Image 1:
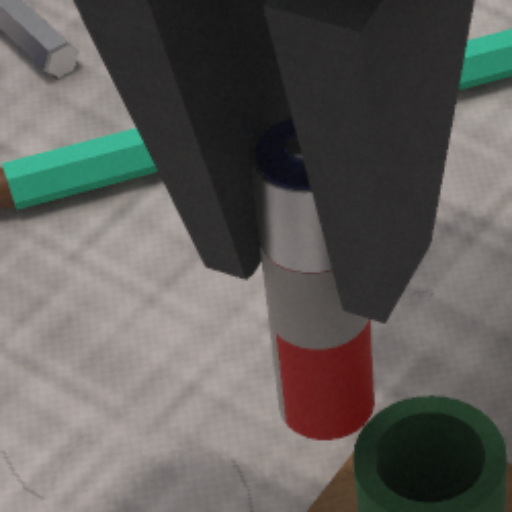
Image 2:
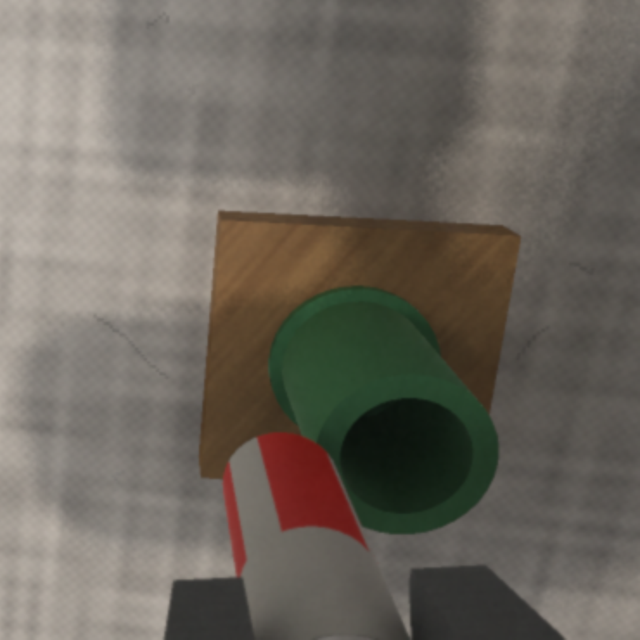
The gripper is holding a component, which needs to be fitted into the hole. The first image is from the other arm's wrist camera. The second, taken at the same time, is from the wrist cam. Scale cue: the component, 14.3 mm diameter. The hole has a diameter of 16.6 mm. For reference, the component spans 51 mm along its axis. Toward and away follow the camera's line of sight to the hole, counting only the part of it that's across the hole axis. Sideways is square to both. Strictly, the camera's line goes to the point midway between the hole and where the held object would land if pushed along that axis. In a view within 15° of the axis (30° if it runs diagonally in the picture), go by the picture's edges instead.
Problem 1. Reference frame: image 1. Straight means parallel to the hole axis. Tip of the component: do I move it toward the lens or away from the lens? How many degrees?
Away from the lens, 2°

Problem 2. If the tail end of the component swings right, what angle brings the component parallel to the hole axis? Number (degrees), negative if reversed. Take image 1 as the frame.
-1

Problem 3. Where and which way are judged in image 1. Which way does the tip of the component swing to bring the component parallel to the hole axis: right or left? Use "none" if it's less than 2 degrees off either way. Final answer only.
none

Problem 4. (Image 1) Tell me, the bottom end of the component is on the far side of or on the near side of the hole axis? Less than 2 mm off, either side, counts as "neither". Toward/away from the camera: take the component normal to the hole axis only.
Far side

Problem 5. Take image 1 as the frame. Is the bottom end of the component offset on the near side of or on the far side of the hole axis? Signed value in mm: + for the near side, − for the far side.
-7.7
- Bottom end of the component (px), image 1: (326, 404)
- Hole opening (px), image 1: (429, 456)
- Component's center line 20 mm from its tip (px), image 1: (319, 313)
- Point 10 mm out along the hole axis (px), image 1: (428, 416)
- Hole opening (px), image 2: (405, 456)
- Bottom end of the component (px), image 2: (279, 483)
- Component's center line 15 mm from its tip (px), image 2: (301, 556)
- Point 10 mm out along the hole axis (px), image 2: (432, 502)
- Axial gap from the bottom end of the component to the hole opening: 4.5 mm
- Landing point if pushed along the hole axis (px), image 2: (274, 464)
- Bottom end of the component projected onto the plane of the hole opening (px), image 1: (328, 422)
